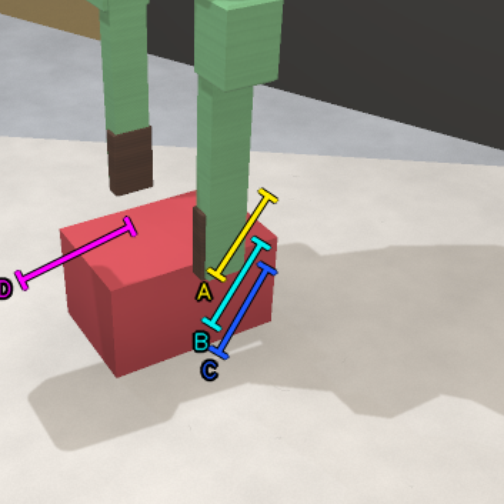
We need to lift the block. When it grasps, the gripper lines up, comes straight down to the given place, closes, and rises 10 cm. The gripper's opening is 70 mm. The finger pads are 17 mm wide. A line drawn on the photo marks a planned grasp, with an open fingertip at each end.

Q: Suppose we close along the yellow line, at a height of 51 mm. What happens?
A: The fingers miss it, and close on air.
